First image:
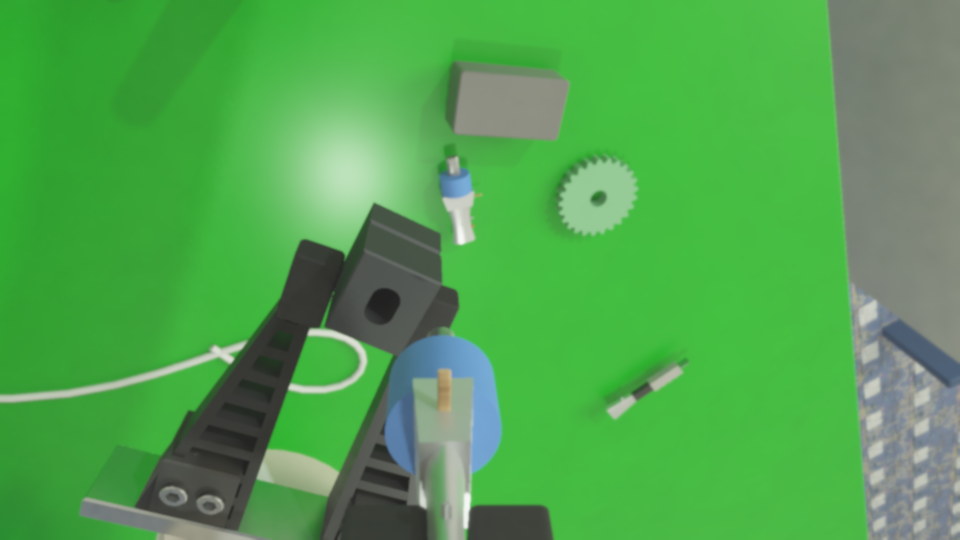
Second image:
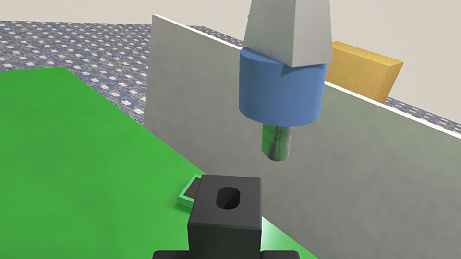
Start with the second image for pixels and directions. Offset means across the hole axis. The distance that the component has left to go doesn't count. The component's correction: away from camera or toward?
Toward the camera.

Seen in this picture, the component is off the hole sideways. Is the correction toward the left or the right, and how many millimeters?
Toward the left, 9.6 mm

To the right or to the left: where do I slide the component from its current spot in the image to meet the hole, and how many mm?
To the left, 9.6 mm

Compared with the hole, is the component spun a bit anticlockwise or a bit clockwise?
anticlockwise
